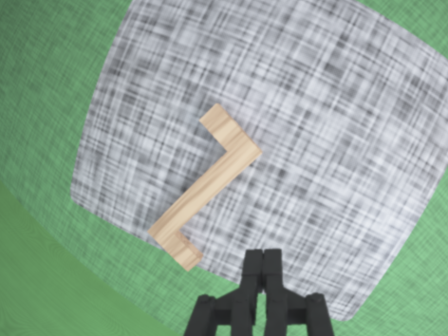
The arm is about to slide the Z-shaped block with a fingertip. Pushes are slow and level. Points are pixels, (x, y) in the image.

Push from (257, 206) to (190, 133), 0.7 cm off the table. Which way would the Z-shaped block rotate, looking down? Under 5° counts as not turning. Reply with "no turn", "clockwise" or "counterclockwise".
counterclockwise
